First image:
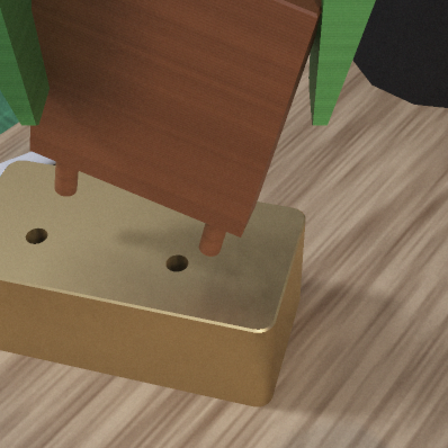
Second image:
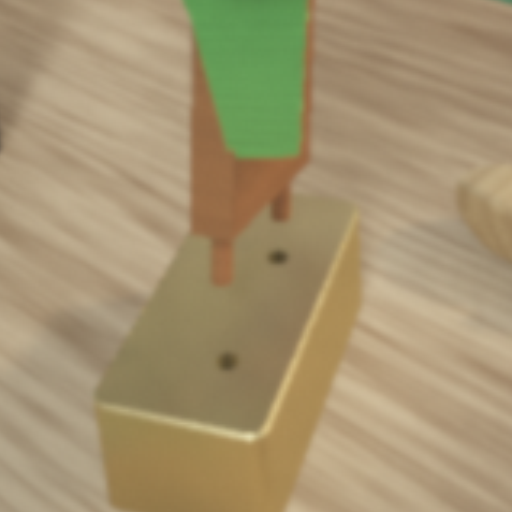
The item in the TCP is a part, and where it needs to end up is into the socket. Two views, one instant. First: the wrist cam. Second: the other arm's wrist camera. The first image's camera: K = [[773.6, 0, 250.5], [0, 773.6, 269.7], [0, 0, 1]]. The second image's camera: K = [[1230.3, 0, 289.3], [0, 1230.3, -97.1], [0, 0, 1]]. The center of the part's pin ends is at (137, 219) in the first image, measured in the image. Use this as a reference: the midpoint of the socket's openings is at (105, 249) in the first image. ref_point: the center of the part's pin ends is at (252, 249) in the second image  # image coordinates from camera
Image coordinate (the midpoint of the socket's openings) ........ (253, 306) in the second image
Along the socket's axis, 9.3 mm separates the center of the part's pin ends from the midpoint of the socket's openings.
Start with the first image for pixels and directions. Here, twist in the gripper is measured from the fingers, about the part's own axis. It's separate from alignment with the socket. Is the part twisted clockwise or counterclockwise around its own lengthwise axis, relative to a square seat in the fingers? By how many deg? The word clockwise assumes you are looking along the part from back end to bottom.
Clockwise, 18 deg
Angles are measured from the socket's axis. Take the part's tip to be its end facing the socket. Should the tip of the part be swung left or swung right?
It should be swung right.
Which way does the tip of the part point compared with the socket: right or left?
Left
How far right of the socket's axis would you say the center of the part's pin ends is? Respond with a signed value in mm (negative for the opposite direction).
8.1
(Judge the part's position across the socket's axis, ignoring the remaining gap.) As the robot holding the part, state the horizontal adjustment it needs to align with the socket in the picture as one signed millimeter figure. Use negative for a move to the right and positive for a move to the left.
+8.1 mm
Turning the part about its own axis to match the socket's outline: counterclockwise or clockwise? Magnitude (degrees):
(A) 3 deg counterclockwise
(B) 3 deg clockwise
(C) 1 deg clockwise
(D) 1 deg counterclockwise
A
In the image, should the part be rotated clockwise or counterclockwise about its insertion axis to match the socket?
counterclockwise
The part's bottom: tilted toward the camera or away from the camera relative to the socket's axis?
Away
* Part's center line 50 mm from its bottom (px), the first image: (171, 31)
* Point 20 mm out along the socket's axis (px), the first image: (92, 184)
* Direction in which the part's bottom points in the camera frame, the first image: [-0.23, 0.59, 0.77]
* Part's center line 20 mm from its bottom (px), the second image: (254, 166)
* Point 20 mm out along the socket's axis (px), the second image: (247, 234)
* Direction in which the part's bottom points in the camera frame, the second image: [-0.03, 0.98, 0.18]
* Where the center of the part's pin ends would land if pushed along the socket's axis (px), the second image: (255, 281)
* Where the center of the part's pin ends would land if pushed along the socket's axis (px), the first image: (141, 248)
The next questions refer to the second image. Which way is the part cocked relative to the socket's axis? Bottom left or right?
Left
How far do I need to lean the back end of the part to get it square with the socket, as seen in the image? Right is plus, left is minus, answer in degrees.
-6°
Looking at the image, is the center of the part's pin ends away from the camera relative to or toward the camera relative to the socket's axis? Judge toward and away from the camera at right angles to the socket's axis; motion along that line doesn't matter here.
Away
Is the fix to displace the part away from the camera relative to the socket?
No
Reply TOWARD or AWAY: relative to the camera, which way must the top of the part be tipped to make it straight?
TOWARD
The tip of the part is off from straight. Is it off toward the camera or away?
toward
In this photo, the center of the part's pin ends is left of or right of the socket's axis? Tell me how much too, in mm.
Right, 0.8 mm
